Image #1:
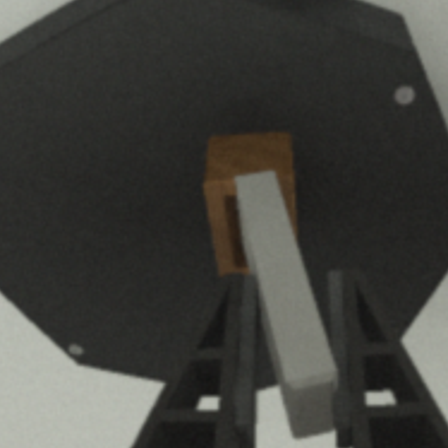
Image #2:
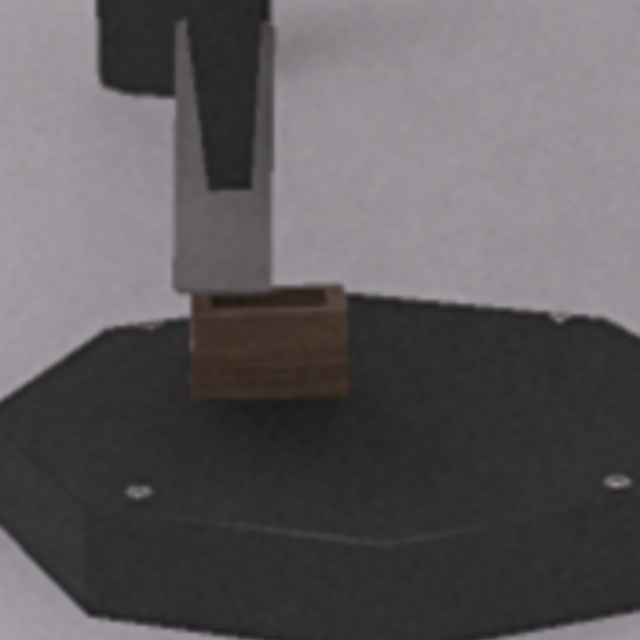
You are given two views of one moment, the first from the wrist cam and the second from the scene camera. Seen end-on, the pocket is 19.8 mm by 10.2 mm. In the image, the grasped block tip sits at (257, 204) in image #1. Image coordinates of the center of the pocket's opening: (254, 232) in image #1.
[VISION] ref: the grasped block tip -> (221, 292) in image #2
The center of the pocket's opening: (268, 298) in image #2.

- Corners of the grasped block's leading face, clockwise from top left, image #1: (239, 176), (268, 172), (273, 230), (246, 234)
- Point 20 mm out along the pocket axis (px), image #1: (254, 308)
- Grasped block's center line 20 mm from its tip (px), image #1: (277, 281)
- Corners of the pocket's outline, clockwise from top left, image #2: (210, 291), (325, 288), (327, 306), (210, 308)
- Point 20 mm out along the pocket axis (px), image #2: (266, 185)
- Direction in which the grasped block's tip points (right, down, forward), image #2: [-0.01, 1.00, 0.08]
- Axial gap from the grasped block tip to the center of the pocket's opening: 0.1 cm
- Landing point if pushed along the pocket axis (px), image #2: (222, 297)
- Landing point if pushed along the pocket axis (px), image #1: (257, 201)

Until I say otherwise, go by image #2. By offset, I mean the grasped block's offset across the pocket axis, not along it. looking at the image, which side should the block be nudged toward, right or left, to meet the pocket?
right

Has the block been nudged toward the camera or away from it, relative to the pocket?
Away from it

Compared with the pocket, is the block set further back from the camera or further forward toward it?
Further back

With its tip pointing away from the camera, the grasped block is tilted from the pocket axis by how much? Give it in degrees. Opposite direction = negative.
-10.0
